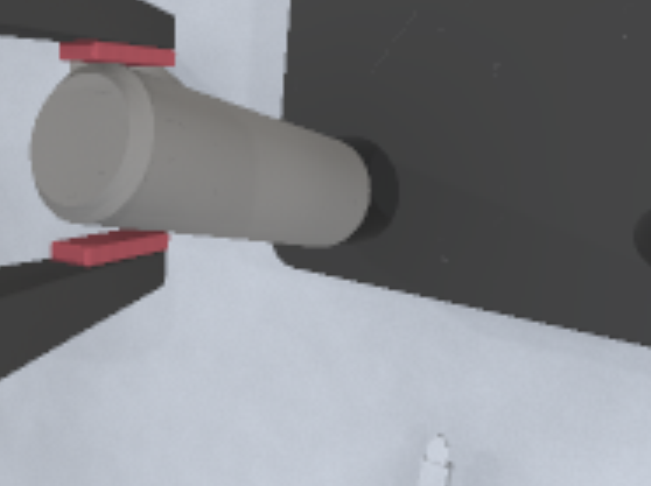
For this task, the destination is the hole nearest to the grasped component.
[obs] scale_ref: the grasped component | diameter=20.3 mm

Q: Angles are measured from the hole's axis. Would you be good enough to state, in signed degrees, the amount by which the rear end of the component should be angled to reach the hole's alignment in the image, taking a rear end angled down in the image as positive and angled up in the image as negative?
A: +10°
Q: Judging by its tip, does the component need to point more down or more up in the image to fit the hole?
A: up
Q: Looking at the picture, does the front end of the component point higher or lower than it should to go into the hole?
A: lower
